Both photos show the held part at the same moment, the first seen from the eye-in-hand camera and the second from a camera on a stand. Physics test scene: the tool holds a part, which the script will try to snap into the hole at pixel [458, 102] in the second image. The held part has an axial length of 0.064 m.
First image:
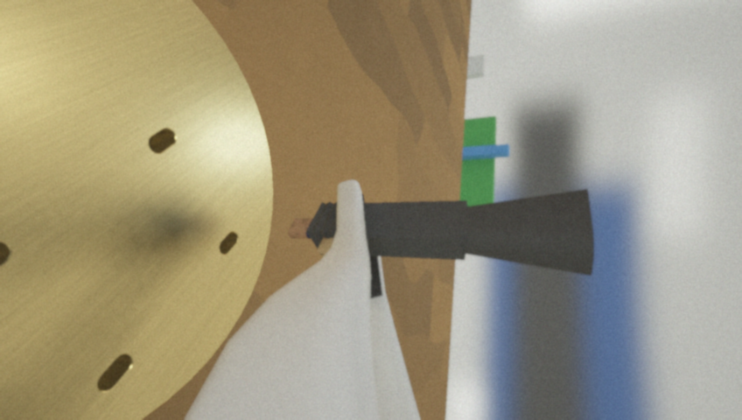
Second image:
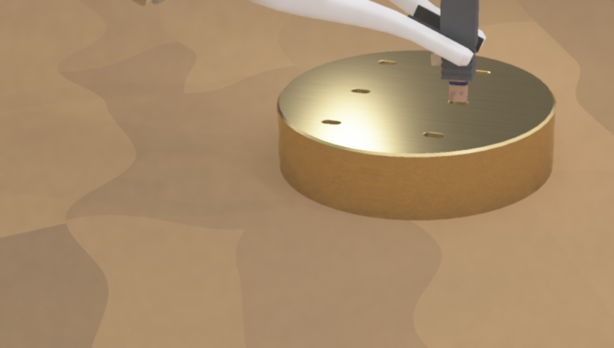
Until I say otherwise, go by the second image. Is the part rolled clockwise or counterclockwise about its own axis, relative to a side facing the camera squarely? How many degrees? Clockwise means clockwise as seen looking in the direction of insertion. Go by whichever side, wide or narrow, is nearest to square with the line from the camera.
Clockwise, 8.5°

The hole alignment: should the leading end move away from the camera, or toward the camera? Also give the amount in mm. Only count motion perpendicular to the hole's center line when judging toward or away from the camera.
Away, 31.6 mm

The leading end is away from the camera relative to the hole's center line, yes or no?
No

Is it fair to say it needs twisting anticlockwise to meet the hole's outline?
No

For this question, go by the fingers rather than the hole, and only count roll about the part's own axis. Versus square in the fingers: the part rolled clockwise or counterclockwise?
Counterclockwise
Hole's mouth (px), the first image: (163, 140)
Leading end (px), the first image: (293, 228)
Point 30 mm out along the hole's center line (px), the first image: (282, 125)
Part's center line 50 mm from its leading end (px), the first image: (505, 230)
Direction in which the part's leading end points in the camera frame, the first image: [-0.91, 0.01, 0.42]
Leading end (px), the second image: (458, 100)
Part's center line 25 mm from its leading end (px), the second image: (459, 22)
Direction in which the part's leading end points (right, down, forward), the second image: [0.03, 0.91, 0.41]
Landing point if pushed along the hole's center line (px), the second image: (457, 140)
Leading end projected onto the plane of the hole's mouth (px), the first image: (251, 227)

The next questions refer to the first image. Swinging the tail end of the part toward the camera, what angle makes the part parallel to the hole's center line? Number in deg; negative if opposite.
-0.4
